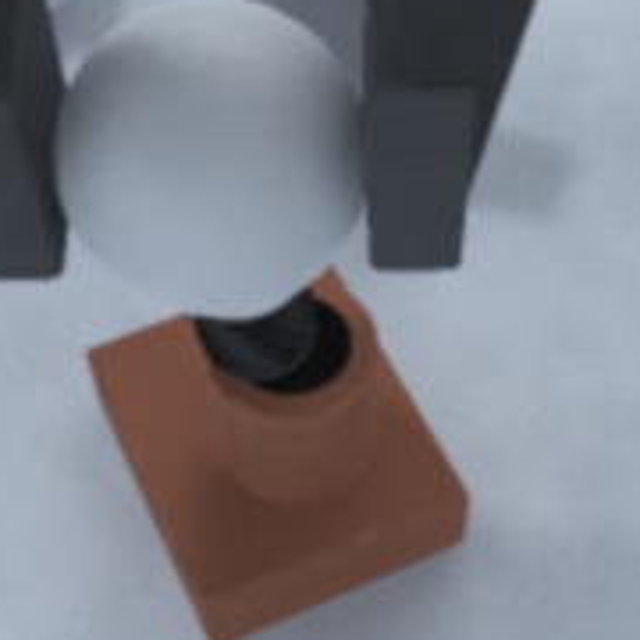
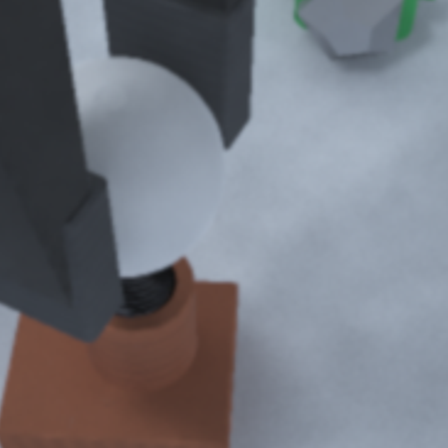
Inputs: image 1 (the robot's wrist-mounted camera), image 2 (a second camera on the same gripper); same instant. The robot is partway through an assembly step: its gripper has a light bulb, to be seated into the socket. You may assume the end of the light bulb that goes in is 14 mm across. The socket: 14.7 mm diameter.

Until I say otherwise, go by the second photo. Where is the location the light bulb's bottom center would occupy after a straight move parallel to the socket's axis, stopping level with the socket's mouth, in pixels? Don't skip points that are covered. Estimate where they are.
[133, 300]
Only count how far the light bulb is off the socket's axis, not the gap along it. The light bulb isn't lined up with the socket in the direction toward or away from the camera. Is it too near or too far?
Too near
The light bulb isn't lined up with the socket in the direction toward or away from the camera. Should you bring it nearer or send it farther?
Farther
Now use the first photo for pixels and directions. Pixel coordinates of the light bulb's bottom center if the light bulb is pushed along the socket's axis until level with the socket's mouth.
[261, 355]
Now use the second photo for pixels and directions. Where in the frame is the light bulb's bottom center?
[131, 283]
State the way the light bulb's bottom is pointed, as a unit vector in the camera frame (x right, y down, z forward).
[-0.01, 0.45, 0.89]
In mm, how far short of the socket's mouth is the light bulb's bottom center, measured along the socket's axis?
4.9 mm
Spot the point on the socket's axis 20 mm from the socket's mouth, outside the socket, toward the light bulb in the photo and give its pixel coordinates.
[125, 207]
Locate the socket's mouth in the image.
[134, 281]
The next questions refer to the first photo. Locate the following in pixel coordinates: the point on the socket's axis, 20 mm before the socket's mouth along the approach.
[283, 236]
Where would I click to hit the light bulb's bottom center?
[259, 331]
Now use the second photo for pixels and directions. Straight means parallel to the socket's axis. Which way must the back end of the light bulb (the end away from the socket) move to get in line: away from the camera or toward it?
Away from the camera
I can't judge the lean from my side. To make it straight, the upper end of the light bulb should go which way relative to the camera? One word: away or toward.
away
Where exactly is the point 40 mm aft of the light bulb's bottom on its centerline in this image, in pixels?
[113, 130]
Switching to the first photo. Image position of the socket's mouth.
[290, 343]
